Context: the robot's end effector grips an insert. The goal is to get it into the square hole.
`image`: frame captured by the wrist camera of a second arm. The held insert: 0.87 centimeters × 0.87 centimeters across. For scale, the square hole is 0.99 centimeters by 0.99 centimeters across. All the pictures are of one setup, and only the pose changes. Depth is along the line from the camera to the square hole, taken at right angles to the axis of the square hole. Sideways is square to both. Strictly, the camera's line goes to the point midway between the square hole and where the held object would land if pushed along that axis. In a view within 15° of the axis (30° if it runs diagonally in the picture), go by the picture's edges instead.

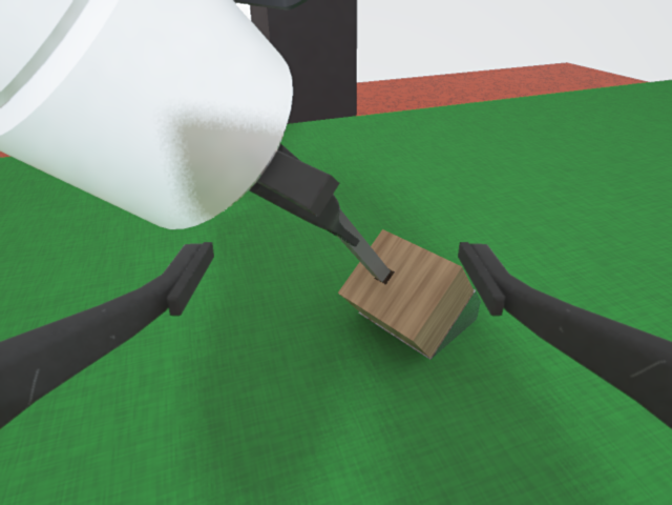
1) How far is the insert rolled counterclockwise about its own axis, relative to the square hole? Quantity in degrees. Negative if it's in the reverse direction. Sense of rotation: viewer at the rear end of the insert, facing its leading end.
-3

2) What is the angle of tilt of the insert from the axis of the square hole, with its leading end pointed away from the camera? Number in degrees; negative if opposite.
0

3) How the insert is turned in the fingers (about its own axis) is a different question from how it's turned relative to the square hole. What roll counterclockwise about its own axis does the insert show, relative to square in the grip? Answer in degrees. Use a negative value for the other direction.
-1

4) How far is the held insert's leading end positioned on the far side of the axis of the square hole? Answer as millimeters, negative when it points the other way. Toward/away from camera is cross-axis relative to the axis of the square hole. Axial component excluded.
2.2

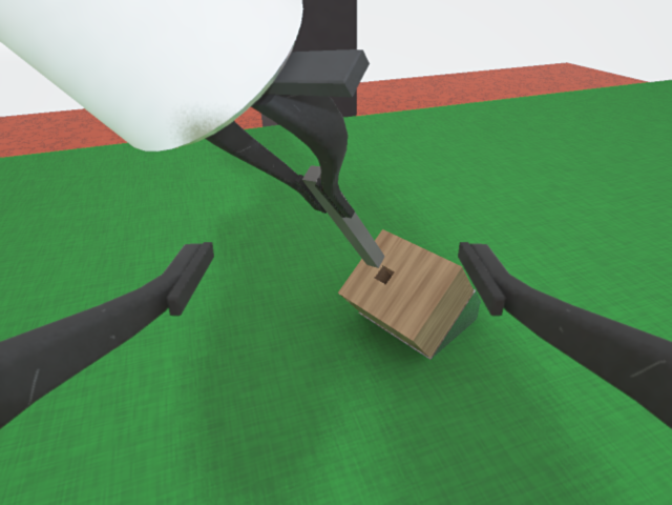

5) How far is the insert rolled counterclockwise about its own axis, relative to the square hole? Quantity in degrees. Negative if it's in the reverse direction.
11

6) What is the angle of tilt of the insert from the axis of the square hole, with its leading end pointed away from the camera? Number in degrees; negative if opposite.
-4

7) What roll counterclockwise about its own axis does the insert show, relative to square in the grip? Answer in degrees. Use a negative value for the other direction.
0

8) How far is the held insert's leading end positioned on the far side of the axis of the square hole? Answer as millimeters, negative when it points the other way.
0.5
